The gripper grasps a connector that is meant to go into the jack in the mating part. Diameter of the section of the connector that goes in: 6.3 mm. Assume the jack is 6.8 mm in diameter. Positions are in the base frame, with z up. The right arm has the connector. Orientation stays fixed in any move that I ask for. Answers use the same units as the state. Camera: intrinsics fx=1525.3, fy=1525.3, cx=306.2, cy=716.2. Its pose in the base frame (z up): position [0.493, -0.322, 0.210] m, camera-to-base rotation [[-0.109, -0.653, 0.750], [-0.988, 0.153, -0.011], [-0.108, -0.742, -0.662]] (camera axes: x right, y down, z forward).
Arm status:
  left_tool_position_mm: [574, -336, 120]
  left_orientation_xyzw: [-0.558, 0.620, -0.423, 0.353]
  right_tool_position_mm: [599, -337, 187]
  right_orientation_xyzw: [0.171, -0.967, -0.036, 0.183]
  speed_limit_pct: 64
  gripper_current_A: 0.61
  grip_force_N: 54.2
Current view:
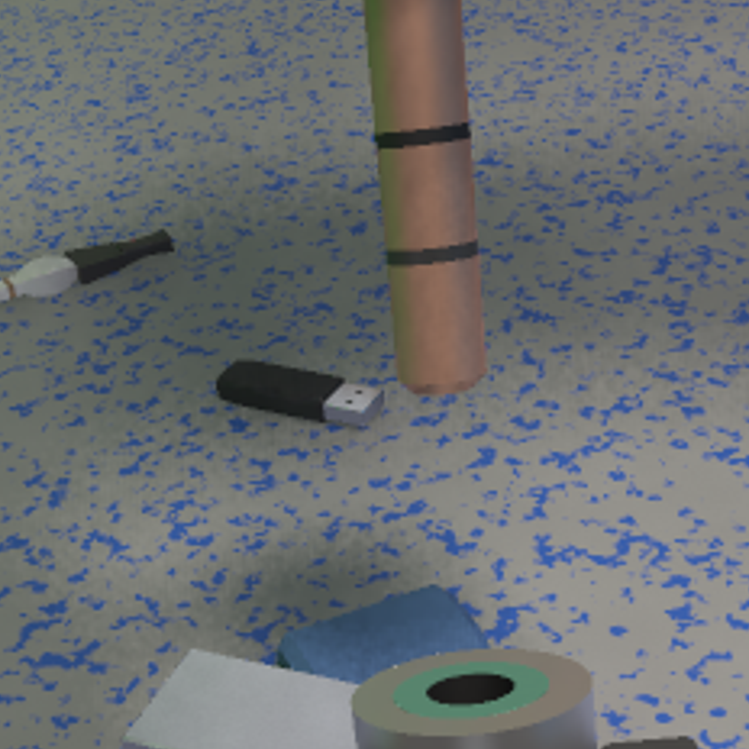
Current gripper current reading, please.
0.61 A

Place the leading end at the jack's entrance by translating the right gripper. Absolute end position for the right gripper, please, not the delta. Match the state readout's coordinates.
[590, -336, 166]

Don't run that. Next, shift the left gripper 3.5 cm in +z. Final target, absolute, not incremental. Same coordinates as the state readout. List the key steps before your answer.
Now at [574, -336, 120]
Move by [0, 0, 35]
x: 574 + 0 = 574
y: -336 + 0 = -336
z: 120 + 35 = 155
Answer: [574, -336, 155]
